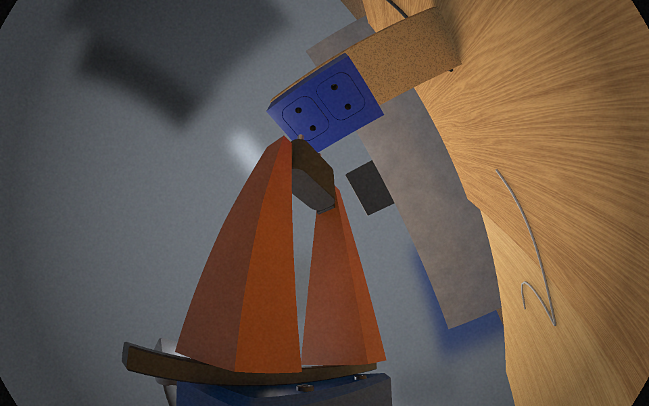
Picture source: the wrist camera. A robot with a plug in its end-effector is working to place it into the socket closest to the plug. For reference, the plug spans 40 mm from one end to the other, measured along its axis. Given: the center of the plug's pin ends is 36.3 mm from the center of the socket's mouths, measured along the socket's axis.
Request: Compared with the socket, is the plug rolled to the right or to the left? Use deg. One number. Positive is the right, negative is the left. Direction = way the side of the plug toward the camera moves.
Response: -1
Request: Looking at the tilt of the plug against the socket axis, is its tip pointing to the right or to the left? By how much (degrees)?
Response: 1° left
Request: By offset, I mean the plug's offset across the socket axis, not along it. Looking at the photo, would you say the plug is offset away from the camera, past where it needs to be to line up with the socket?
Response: Yes
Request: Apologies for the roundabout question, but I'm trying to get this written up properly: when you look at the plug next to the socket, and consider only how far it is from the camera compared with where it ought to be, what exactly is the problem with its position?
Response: It's too far from the camera
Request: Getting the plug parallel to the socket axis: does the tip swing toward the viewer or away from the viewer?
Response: away
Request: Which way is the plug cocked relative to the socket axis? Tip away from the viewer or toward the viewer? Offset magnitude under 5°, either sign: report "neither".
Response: toward
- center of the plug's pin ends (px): [309, 146]
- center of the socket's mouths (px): [305, 119]
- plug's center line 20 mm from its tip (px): [308, 166]
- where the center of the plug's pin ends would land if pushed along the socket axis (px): [311, 124]
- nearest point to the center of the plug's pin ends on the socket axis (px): [303, 140]
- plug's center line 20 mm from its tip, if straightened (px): [308, 162]
